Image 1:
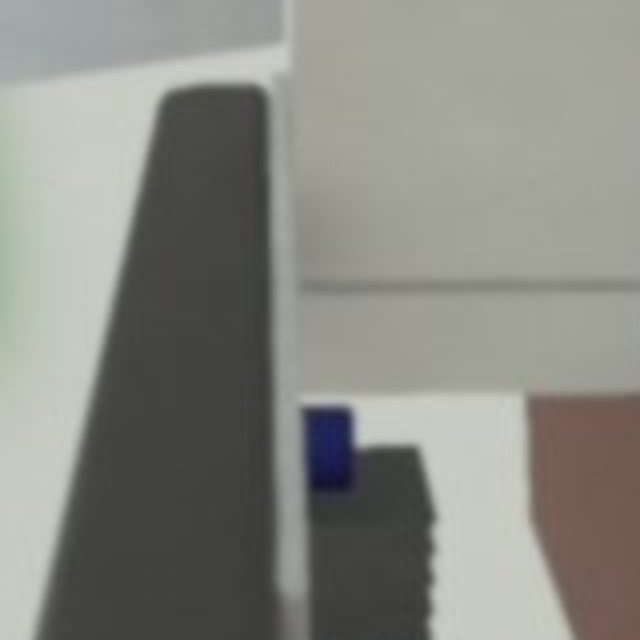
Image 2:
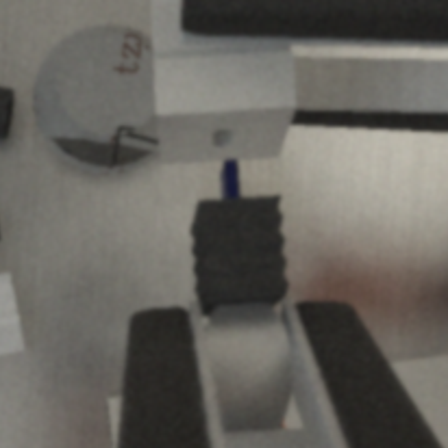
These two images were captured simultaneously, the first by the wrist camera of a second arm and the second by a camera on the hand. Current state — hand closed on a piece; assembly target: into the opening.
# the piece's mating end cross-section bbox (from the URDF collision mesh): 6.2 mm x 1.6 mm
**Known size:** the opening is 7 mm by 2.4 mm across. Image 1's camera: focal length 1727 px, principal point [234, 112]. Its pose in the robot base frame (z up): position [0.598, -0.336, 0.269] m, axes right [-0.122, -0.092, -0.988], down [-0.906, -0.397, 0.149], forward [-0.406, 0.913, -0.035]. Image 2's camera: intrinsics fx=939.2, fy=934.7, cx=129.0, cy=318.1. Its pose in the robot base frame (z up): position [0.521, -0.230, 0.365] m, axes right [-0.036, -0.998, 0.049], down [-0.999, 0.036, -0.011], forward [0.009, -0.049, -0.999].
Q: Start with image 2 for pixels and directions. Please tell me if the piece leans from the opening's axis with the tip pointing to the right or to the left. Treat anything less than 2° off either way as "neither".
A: neither

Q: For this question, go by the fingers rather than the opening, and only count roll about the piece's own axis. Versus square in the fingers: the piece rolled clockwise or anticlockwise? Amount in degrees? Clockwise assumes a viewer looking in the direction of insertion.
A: 0°

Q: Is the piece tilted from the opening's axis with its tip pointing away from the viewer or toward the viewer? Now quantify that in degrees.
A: 0°

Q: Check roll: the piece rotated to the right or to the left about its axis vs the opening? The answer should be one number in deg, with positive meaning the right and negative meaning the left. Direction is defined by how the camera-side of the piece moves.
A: 3

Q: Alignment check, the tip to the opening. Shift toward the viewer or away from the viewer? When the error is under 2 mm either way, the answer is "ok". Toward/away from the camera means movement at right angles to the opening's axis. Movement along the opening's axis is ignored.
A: Away

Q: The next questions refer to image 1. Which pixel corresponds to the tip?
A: [305, 410]

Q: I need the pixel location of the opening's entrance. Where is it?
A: [456, 324]

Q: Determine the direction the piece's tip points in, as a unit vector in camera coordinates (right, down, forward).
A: [-0.02, -0.92, -0.38]

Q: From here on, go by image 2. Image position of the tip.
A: [228, 166]

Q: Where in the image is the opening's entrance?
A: [222, 138]

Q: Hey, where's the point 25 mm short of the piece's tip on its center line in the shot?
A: [245, 393]

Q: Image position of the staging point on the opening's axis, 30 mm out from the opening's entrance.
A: [235, 387]

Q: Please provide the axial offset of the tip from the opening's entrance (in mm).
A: 6.0 mm

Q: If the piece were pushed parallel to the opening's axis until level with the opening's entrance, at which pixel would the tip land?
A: [225, 113]

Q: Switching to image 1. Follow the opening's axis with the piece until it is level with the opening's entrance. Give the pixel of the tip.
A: [304, 325]
